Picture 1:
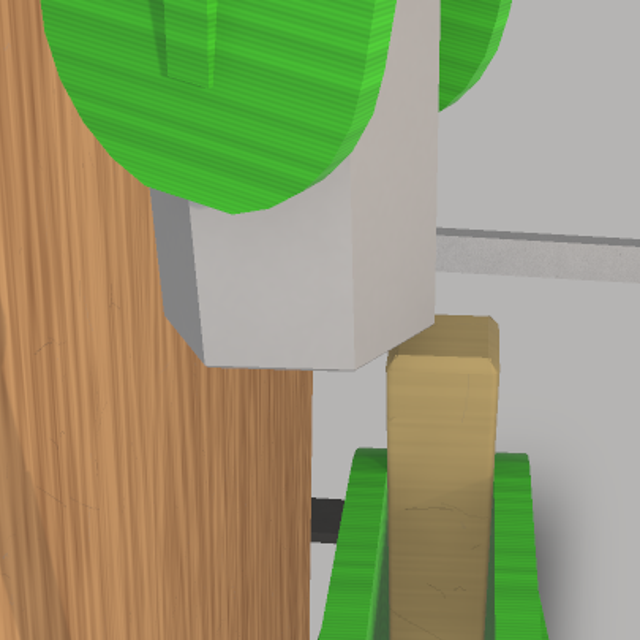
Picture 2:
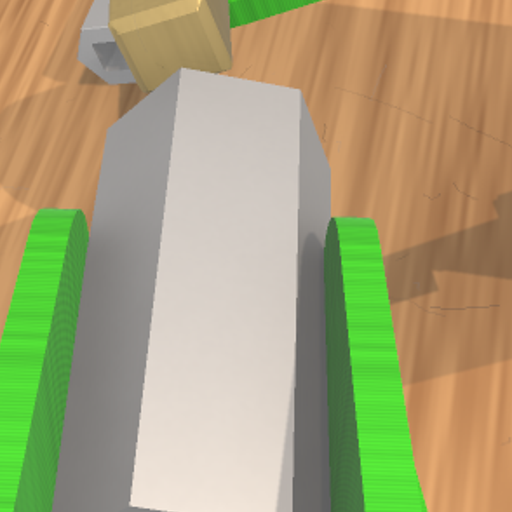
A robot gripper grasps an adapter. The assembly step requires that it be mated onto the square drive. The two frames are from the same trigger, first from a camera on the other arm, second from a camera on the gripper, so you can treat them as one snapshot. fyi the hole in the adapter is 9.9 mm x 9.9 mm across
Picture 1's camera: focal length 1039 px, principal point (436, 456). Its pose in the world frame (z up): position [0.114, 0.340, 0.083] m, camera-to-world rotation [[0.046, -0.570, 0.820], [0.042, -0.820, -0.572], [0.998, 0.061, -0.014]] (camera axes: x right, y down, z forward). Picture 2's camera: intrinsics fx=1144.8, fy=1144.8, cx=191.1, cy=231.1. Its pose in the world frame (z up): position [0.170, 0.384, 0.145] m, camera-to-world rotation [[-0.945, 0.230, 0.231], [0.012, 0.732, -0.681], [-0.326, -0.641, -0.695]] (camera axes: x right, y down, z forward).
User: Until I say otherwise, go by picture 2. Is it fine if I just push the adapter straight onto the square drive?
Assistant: No. Tilt the adapter's tail end 5° right, pivoting on its leading end. Move the adapter 4.4 mm left and 11.6 mm towards the camera. Then guide it straight on.

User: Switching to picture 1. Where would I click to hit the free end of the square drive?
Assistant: (444, 334)

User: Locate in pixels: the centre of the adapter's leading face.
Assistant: (299, 322)

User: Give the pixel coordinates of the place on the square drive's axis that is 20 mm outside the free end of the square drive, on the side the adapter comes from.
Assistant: (450, 97)

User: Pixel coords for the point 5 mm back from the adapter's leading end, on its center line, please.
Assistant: (296, 265)

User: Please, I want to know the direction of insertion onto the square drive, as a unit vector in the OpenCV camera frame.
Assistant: [-0.02, 0.82, 0.57]

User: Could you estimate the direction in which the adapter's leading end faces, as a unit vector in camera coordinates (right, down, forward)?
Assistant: [-0.02, 0.87, 0.49]

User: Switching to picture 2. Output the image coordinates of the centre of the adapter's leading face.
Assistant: (220, 147)

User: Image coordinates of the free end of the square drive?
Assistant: (171, 52)

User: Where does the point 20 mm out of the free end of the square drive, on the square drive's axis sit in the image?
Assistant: (173, 209)

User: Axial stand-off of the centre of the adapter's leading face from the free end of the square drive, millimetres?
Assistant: 1.1 mm

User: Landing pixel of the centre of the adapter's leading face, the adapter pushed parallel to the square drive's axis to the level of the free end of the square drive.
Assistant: (219, 139)

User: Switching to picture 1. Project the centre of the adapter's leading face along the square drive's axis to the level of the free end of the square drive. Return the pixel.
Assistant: (300, 333)
